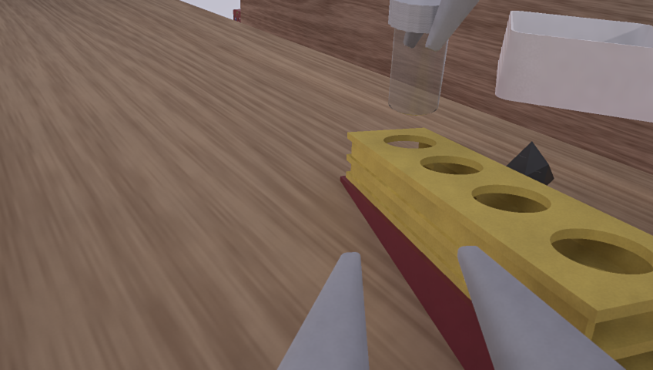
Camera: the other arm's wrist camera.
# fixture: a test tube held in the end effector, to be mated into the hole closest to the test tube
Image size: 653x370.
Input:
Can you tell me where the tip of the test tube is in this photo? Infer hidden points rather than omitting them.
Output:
x=412, y=105

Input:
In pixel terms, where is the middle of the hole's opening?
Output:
x=409, y=141

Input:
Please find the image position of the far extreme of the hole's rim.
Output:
x=410, y=135

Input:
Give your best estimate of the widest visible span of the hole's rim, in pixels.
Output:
53 px

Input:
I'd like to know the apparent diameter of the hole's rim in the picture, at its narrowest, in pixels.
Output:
13 px

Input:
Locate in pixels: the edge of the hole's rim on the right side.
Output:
x=436, y=143

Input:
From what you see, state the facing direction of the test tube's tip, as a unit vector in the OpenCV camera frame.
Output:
[0.00, 0.83, 0.56]

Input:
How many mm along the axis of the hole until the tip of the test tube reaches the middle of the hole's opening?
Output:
20.9 mm

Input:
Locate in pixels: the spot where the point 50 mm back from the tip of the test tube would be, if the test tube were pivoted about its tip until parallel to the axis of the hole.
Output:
x=420, y=13

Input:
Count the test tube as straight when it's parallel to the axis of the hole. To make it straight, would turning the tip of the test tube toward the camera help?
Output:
Yes

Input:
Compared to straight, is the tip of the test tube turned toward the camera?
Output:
No

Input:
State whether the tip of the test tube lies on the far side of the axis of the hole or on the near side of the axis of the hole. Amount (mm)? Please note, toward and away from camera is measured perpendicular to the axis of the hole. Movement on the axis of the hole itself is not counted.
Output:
Unclear from this view: probably between 2.0 mm to the near side and 8.0 mm to the far side. I'd look again from closer, or from another side.

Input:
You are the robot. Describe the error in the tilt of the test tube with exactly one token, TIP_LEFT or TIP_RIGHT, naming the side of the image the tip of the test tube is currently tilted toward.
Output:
TIP_LEFT

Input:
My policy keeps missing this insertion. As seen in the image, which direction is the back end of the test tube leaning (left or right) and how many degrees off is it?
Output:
Right, 2 degrees
